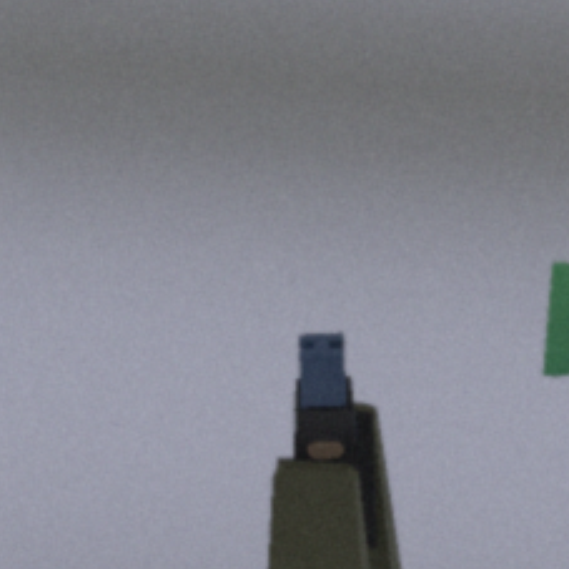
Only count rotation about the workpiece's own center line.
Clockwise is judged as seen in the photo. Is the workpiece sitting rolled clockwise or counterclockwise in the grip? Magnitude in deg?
Counterclockwise, 11 degrees
